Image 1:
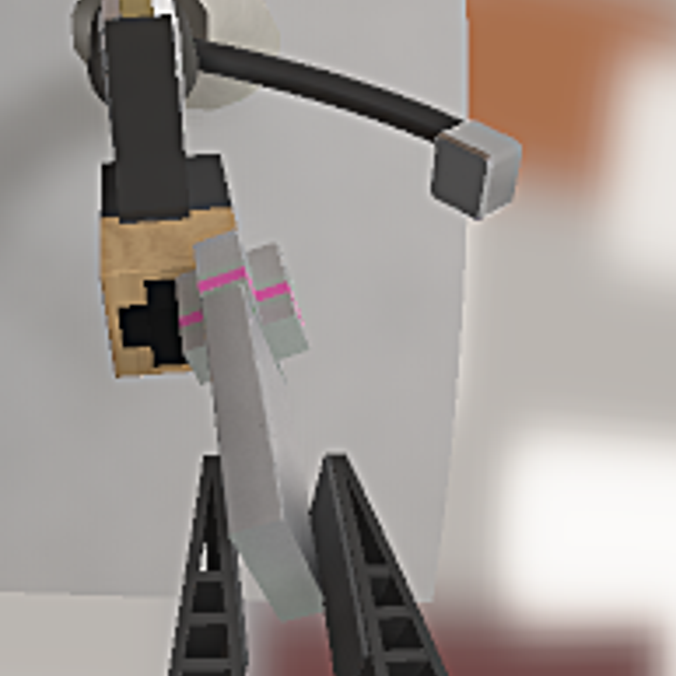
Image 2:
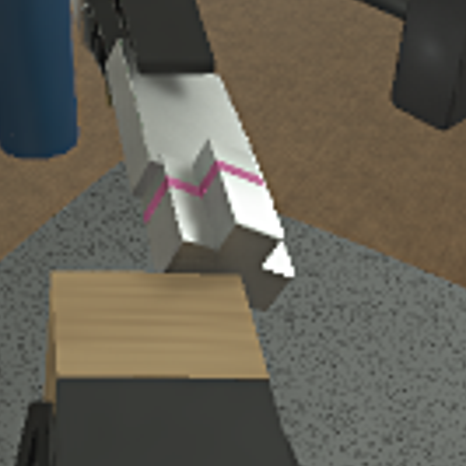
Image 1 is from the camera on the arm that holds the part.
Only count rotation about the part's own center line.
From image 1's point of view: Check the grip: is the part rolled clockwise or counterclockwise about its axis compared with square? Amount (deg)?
counterclockwise, 24 deg

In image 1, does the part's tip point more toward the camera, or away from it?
away

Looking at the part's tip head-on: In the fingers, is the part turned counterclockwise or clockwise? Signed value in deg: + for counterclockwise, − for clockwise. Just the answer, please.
-24

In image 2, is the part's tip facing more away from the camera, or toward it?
toward

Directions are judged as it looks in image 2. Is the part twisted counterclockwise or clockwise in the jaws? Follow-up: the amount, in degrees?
clockwise, 24 deg
